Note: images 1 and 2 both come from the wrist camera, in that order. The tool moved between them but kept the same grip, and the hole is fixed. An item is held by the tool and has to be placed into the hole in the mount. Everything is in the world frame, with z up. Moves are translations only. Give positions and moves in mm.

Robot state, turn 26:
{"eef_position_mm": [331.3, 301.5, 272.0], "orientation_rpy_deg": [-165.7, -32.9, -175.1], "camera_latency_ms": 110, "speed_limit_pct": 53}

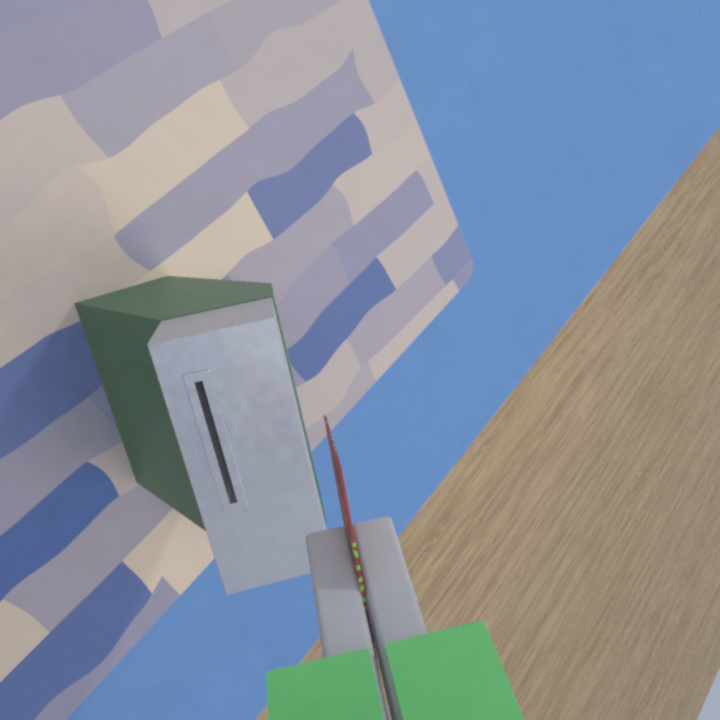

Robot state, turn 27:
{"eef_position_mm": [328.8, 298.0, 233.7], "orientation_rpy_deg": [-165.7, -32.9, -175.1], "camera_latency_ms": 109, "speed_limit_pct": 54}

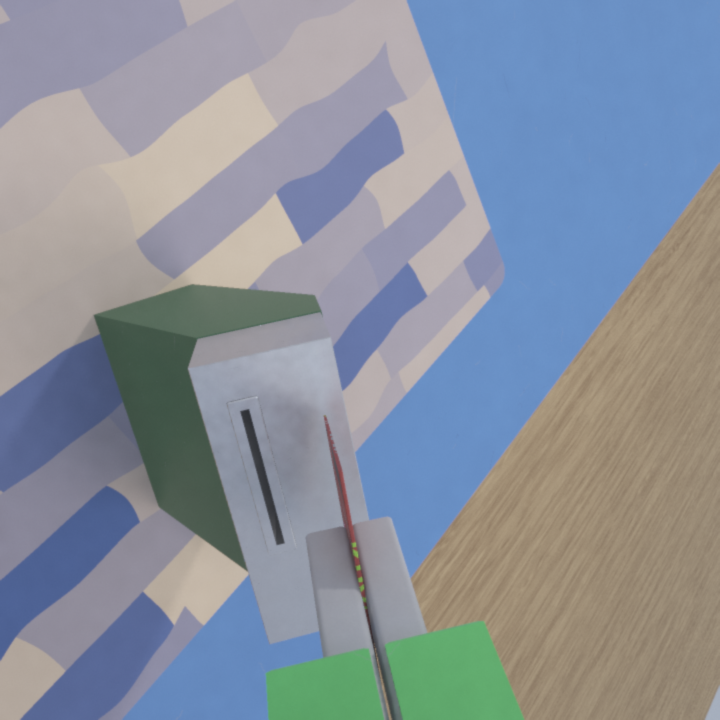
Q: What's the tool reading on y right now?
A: 298.0
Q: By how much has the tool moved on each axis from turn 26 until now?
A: [-2.5, -3.5, -38.3]
